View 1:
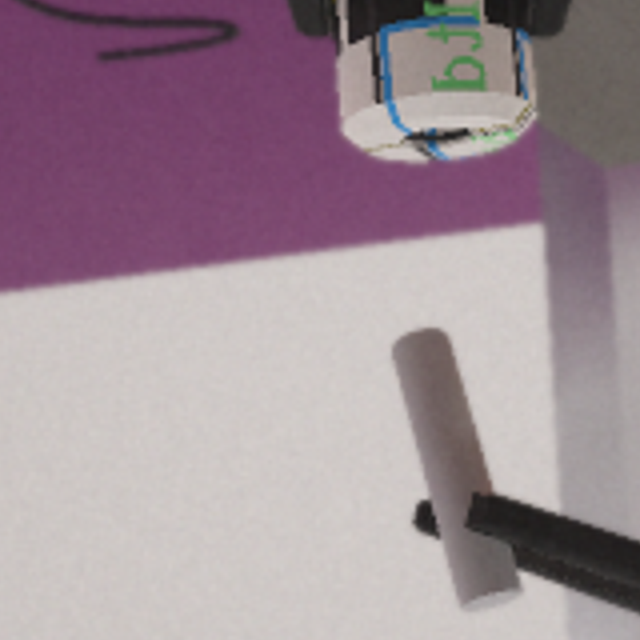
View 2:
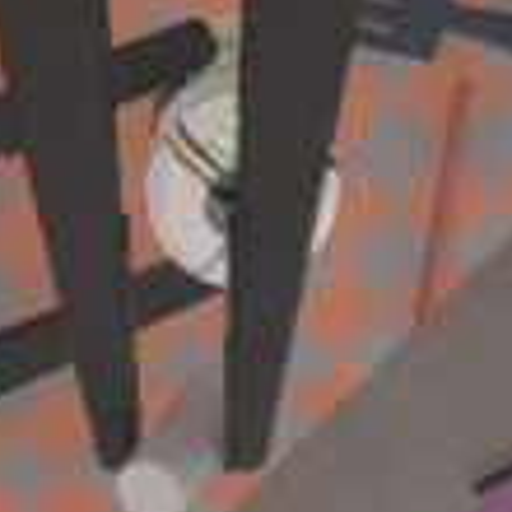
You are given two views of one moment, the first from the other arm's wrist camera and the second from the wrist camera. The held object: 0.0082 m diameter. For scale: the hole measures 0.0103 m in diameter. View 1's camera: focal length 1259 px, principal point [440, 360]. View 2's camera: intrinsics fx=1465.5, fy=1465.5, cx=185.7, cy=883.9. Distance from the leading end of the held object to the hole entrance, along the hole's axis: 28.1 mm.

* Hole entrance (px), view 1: [439, 138]
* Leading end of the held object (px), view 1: [419, 341]
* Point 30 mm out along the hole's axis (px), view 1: [458, 353]
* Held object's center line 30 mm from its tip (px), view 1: [478, 552]
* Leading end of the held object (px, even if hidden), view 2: [248, 344]
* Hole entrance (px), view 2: [240, 205]
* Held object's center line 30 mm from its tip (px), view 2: [168, 465]
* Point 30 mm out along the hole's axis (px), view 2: [246, 310]
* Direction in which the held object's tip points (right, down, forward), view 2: [0.34, -0.70, 0.62]
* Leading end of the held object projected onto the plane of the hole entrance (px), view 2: [243, 245]
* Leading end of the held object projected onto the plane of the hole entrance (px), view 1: [401, 137]

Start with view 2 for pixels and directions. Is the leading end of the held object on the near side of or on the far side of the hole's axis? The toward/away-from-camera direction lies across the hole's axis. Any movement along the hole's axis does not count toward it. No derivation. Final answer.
Far side

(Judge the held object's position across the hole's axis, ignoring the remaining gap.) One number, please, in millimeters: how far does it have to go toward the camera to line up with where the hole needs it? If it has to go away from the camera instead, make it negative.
+5.7 mm

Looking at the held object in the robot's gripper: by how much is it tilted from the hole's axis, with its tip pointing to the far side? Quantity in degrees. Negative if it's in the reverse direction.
2

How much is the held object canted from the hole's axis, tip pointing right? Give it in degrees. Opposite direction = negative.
20
